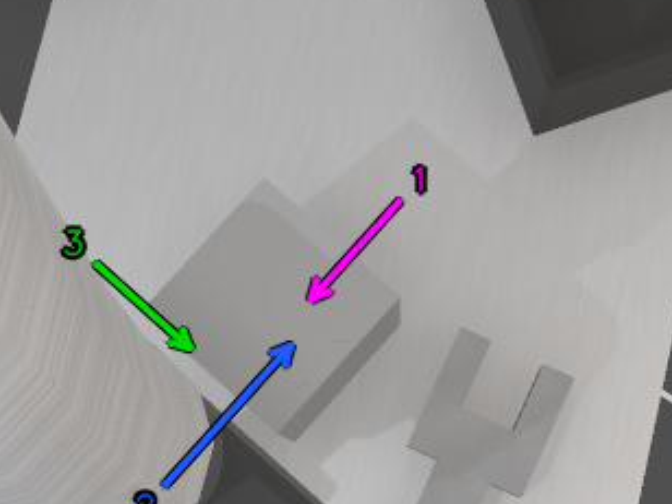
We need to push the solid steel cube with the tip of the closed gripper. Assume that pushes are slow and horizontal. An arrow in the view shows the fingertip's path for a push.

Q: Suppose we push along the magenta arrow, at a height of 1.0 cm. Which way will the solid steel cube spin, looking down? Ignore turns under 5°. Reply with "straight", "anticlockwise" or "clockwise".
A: straight
